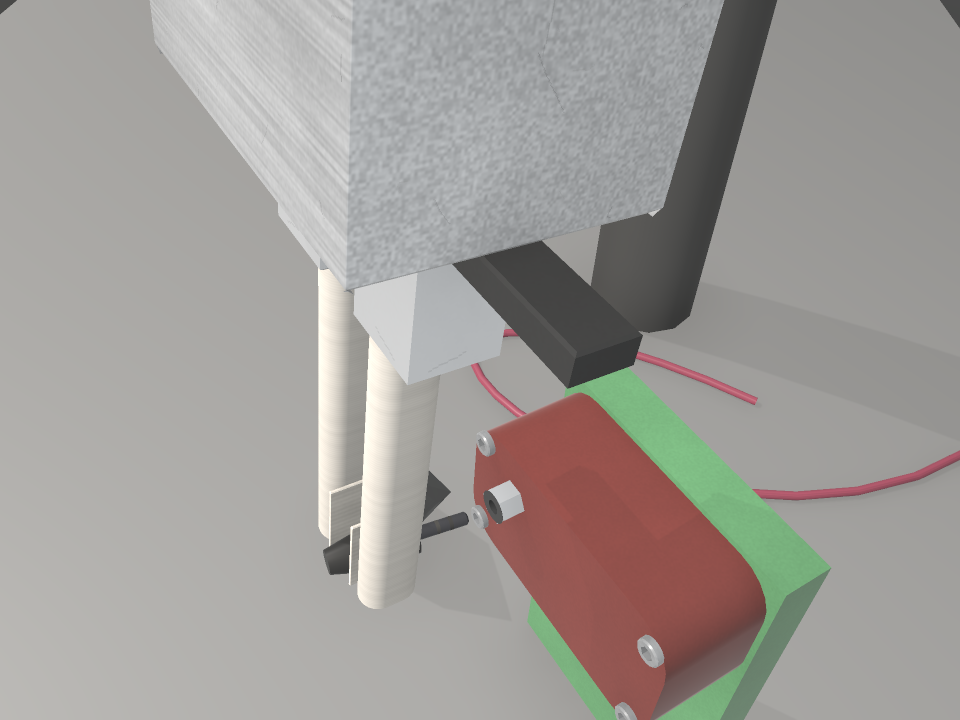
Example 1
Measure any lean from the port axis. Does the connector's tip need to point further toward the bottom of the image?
No
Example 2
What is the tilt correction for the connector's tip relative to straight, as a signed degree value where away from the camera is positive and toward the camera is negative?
+5°
